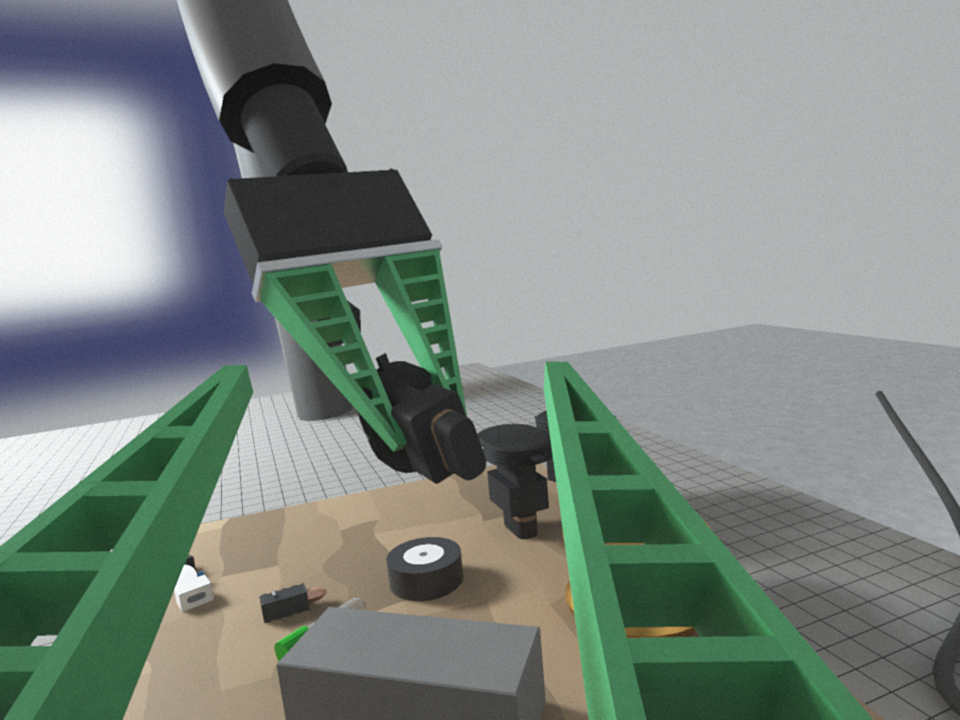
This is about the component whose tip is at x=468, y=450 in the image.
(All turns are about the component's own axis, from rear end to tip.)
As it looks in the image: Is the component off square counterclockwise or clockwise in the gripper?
counterclockwise
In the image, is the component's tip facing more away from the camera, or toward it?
toward
